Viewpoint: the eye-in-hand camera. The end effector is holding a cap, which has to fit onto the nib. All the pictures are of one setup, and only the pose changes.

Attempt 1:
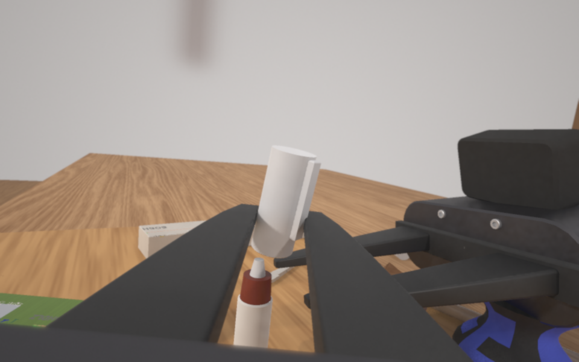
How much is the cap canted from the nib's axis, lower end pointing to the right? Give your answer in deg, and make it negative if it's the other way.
-7
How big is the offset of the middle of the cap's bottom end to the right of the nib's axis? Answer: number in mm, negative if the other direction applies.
4.5
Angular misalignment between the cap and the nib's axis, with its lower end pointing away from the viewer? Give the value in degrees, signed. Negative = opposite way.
6
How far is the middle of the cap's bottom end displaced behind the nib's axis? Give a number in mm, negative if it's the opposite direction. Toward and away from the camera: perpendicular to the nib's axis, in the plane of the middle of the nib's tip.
3.4
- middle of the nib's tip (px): (259, 259)
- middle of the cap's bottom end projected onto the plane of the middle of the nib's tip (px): (270, 257)

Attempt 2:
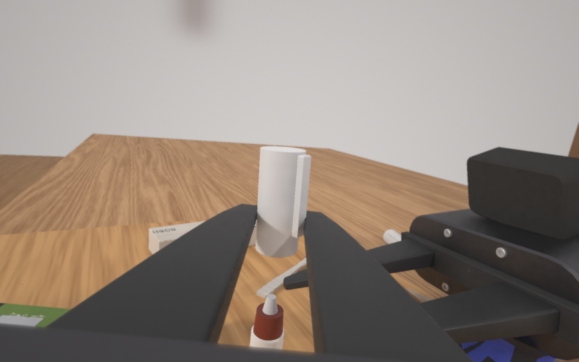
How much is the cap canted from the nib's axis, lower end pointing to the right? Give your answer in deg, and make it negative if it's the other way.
2
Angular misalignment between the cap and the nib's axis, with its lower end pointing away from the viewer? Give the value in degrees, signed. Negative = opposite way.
0
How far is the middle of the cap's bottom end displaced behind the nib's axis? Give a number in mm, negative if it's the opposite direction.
2.6
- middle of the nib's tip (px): (271, 296)
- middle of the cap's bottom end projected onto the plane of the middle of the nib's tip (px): (271, 293)
